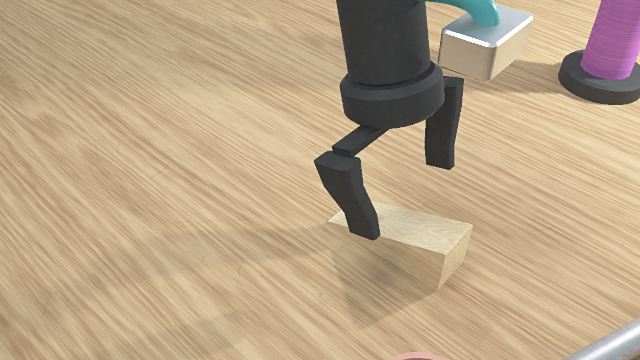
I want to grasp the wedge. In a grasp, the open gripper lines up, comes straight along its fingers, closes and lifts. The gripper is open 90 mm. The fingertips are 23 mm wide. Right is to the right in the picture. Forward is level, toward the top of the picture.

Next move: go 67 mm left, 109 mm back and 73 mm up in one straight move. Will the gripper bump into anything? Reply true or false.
false
